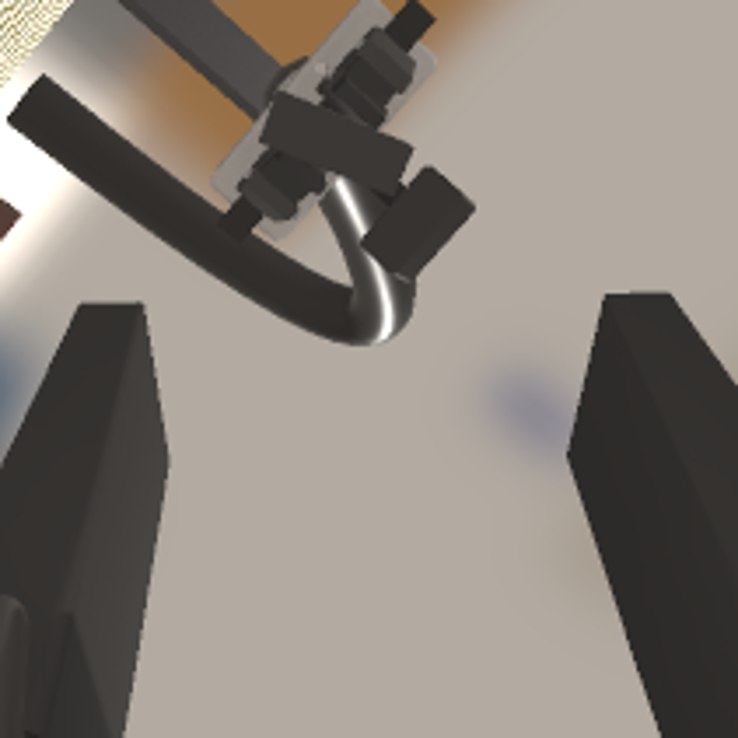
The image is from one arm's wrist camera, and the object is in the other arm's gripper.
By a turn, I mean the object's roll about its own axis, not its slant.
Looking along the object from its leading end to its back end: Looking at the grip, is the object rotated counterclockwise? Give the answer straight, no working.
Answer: Yes

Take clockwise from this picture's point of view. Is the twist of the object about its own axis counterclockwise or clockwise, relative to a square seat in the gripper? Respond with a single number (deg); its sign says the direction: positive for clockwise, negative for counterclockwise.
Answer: -19

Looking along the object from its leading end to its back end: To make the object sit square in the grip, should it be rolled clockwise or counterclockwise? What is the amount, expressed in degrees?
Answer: Clockwise, 19 deg
